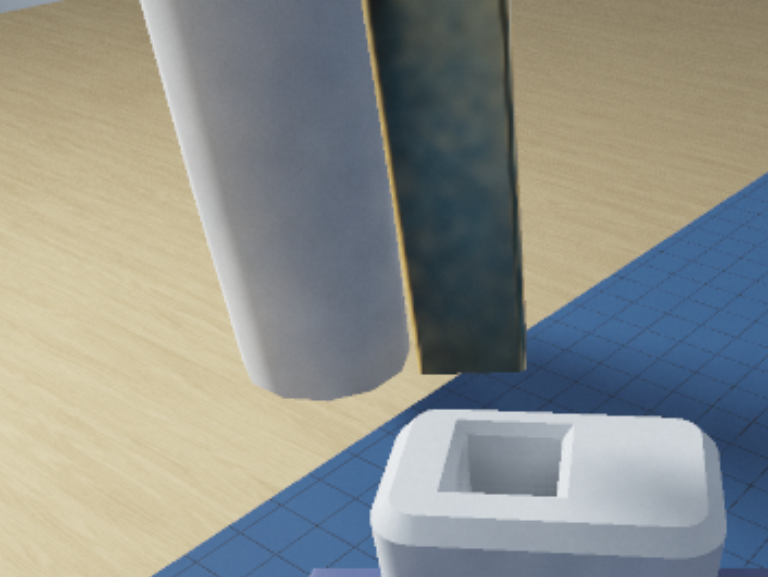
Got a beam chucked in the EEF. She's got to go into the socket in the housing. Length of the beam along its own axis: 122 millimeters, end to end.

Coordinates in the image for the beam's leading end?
(474, 347)
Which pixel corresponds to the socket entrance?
(508, 456)
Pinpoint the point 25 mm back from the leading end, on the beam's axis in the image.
(442, 24)
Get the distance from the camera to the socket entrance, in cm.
8.7 cm
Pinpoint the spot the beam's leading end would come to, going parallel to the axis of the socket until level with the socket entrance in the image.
(481, 441)
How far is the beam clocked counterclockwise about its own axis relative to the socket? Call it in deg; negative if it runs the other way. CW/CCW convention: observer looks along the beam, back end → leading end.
5
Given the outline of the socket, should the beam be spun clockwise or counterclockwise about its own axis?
clockwise
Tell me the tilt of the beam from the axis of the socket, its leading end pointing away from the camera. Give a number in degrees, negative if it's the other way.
0
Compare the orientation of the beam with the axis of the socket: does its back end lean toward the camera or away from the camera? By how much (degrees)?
0°
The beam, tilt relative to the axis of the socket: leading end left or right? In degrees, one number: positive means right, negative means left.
1
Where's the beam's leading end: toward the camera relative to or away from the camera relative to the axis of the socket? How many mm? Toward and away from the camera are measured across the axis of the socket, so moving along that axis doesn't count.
away, 2.9 mm
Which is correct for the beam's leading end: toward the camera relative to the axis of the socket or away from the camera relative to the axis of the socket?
away
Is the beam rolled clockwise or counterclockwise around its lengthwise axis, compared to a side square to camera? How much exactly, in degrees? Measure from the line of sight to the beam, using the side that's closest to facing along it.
clockwise, 5°
